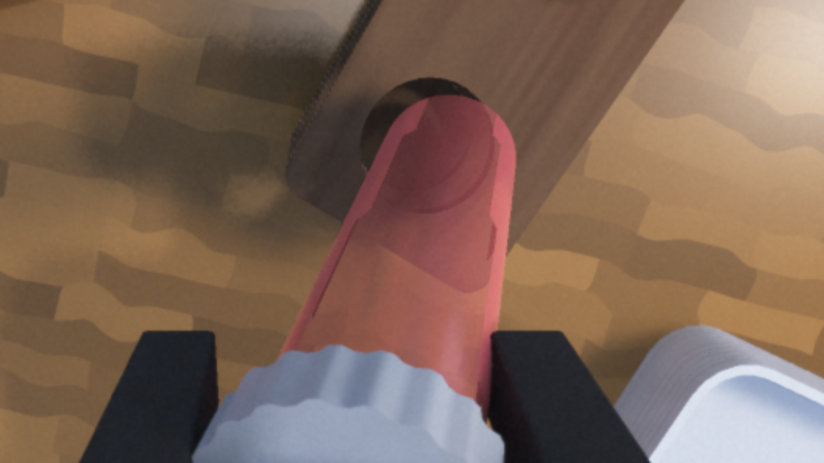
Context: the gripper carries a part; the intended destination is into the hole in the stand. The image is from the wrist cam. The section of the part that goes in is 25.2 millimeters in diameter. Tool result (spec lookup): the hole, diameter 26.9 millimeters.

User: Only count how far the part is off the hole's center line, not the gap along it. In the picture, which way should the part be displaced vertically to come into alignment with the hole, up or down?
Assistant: Up
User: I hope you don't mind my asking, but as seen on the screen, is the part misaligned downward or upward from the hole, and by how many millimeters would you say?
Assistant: Downward, 1 mm
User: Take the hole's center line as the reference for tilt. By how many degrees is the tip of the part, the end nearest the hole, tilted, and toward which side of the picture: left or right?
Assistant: 14° to the right
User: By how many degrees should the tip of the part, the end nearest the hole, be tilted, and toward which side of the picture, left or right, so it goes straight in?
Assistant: 14° to the left
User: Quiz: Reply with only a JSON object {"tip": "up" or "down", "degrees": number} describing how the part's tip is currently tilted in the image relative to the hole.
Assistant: {"tip": "up", "degrees": 12}
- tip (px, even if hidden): [448, 158]
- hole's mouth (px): [427, 147]
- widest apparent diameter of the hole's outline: 139 px
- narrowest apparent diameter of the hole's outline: 132 px
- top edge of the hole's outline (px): [430, 77]
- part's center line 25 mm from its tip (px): [432, 212]
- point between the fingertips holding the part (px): [351, 369]
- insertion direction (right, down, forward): [0.00, -0.34, 0.94]
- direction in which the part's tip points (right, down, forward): [0.24, -0.52, 0.82]
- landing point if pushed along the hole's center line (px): [441, 152]
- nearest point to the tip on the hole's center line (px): [433, 153]
